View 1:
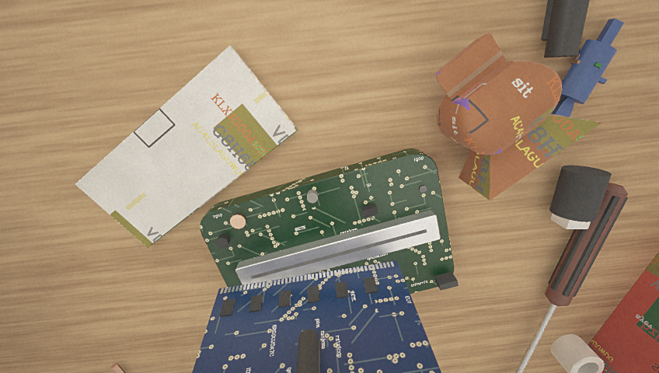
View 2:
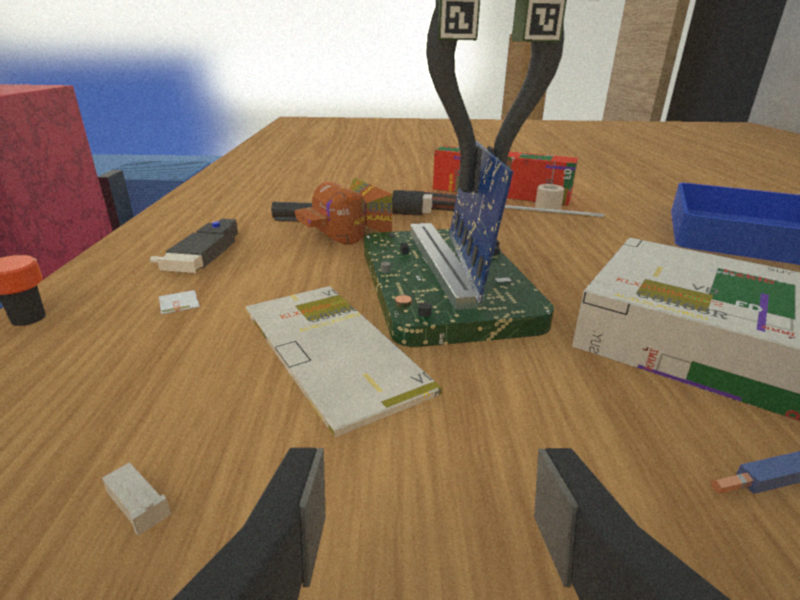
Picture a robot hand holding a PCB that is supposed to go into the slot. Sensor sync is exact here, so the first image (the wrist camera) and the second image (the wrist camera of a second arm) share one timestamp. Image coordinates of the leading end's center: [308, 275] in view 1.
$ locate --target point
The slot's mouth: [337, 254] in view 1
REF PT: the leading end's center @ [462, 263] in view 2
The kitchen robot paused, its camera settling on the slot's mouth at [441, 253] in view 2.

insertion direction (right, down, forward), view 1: [-0.04, -0.34, 0.94]

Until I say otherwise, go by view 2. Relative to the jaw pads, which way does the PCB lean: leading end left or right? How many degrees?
left, 8 degrees
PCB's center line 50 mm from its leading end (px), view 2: [482, 172]
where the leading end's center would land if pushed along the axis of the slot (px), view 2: [462, 265]
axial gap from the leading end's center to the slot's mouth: 1.2 mm

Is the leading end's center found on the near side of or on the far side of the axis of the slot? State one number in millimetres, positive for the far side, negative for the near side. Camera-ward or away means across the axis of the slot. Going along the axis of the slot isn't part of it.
-15.0

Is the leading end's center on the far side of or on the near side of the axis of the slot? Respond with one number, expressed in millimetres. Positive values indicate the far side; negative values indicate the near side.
-15.0
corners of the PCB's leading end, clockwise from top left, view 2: [449, 236], [452, 236], [480, 300], [476, 300]

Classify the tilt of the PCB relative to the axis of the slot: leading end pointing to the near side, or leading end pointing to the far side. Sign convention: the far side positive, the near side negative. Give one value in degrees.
-2

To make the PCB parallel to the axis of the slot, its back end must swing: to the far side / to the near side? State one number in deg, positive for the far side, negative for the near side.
-2
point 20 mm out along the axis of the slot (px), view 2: [443, 220]
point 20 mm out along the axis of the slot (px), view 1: [339, 278]

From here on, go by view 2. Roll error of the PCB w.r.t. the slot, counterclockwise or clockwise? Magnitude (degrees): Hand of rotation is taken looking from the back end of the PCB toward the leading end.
clockwise, 8 degrees

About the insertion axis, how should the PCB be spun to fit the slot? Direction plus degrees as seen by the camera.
CCW 8°
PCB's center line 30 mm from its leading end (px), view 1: [309, 324]

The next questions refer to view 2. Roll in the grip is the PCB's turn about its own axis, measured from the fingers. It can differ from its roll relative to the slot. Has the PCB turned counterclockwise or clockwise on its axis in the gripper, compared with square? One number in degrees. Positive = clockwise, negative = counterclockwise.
0
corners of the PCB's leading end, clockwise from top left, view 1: [223, 287], [392, 261], [392, 263], [224, 289]
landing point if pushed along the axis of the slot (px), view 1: [308, 274]

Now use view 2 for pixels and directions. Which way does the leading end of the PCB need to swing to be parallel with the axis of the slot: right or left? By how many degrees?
right, 7 degrees

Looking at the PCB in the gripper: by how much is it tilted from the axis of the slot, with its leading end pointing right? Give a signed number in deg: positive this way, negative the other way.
-7

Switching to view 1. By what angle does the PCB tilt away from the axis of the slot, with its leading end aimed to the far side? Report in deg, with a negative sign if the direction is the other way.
-8

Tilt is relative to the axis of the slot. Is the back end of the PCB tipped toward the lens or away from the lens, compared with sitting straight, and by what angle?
Away from the lens, 8°
